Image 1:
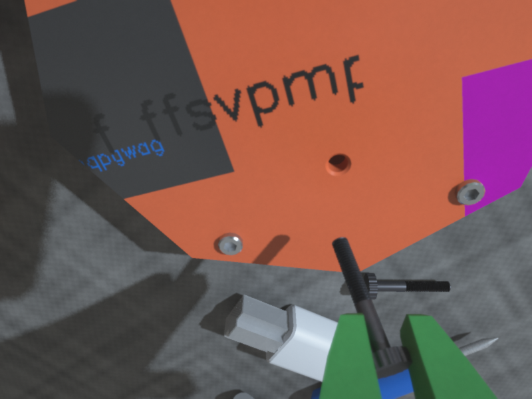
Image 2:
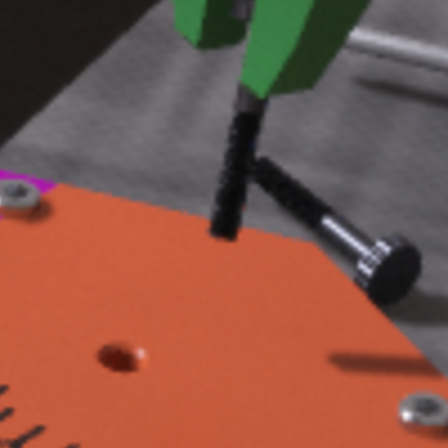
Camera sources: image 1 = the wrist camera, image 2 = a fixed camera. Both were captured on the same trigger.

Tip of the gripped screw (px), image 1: [339, 241]
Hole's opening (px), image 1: [338, 164]
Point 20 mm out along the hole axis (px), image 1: [357, 231]
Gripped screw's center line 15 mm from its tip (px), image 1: [370, 321]
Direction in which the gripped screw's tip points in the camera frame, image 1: [-0.20, -0.76, 0.62]
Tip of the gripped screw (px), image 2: [222, 236]
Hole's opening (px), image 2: [122, 357]
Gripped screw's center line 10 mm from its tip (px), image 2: [245, 131]
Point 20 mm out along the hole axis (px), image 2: [143, 173]
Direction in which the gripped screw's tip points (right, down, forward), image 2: [-0.19, 0.96, 0.22]
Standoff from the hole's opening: 10.4 mm
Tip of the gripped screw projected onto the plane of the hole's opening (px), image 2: [210, 330]
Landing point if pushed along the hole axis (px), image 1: [332, 208]

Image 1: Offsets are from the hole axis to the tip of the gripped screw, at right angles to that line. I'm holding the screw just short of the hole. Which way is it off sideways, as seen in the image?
Left.

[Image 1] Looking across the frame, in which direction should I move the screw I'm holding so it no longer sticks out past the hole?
To the right.

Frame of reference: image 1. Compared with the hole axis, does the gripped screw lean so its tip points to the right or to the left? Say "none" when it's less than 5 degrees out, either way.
Left

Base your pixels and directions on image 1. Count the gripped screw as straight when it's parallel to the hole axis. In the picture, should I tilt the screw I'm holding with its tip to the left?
No

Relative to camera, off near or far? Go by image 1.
Far

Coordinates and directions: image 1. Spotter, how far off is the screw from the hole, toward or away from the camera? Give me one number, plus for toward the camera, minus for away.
-9.2 mm

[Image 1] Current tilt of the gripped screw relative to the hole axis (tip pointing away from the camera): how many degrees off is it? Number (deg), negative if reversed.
-20

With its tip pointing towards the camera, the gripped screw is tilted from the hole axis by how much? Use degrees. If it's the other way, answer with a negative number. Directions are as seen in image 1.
+20

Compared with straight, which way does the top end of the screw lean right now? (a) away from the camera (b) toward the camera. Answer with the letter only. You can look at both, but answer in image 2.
a

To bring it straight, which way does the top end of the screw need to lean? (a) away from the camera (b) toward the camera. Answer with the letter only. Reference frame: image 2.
b
